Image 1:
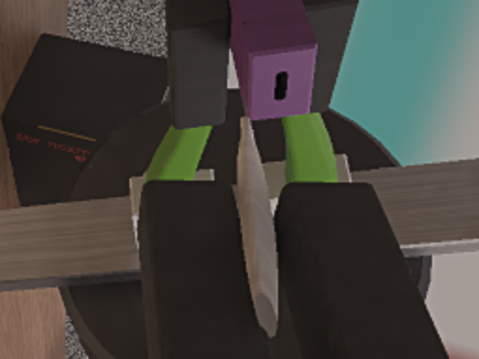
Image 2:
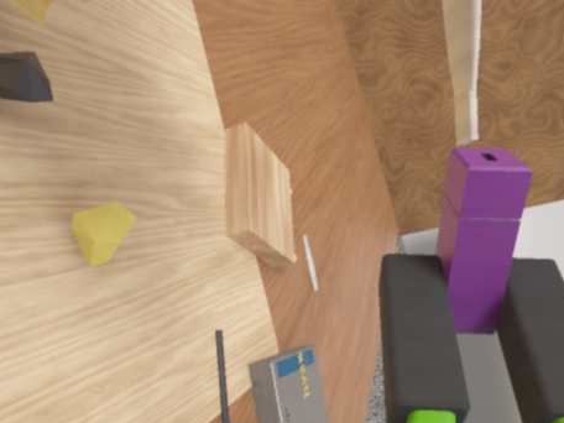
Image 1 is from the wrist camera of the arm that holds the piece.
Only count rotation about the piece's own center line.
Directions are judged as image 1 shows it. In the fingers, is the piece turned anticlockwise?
Yes
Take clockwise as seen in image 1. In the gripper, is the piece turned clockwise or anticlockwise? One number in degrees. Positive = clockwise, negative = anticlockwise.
-21
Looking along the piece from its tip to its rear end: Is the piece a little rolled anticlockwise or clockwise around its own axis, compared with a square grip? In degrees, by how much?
21° clockwise
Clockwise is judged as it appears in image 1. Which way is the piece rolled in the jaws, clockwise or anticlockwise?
Anticlockwise
